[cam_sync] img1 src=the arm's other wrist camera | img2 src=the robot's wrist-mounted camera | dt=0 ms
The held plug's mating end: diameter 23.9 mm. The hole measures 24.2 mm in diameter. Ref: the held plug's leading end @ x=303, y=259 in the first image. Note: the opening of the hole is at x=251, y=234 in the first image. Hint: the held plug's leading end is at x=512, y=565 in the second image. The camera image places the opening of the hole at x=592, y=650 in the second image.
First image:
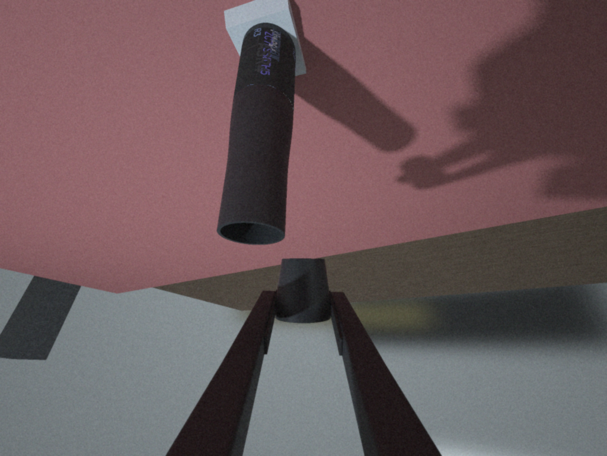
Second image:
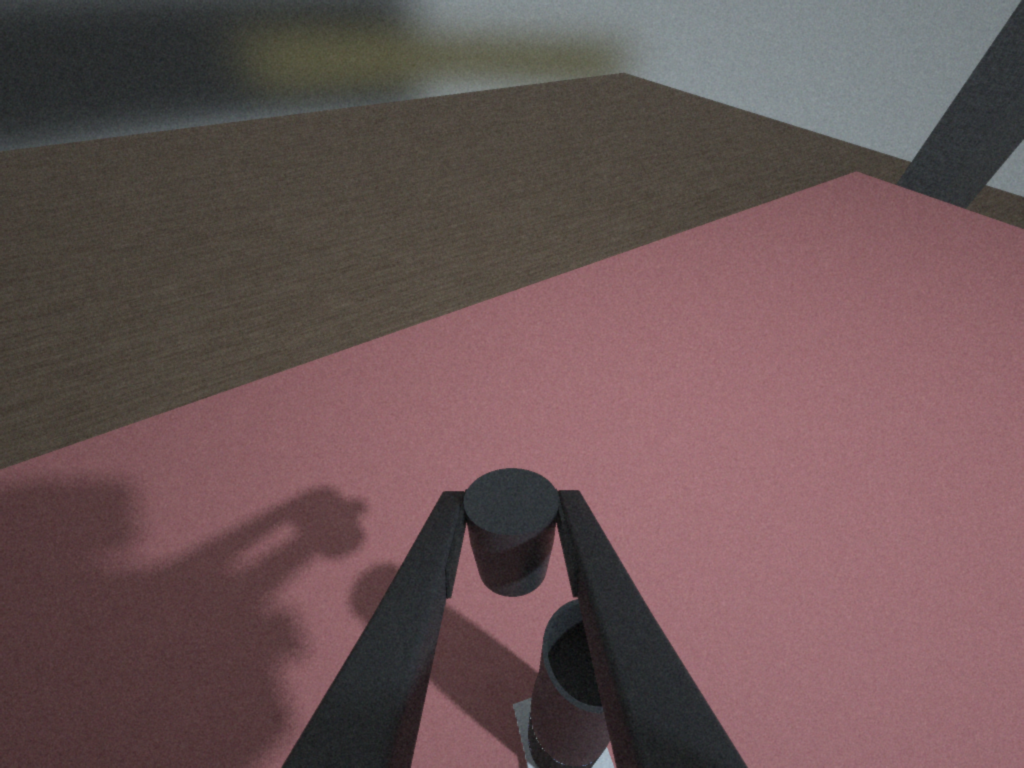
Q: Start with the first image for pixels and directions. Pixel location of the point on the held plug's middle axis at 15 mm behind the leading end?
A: x=303, y=291
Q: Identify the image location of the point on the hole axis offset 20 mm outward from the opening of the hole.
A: x=246, y=285
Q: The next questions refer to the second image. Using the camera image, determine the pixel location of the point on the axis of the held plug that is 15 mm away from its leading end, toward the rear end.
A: x=511, y=529
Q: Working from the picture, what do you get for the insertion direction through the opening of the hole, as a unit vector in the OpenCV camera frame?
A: [0.00, 0.76, 0.65]
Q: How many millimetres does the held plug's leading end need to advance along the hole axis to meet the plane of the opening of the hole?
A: 4.1 mm
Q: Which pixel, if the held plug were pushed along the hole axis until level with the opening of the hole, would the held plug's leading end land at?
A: x=512, y=572
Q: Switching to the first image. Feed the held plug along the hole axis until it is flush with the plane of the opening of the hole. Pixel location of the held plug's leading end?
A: x=303, y=250
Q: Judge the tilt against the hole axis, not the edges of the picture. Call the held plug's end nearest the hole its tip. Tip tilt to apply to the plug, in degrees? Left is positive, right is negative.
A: -2°
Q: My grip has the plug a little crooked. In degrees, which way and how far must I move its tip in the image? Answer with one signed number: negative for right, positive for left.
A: -2°
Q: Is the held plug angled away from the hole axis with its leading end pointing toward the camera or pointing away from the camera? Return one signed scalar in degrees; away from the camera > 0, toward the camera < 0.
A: -13
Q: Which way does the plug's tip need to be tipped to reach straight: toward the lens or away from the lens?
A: Away from the lens, by 13°.
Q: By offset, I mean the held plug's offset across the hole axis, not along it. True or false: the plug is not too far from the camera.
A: False
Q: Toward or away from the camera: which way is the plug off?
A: Away from the camera
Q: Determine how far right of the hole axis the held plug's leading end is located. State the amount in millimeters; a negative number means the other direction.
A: 22.9
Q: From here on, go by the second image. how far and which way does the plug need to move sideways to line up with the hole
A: 25.2 mm right
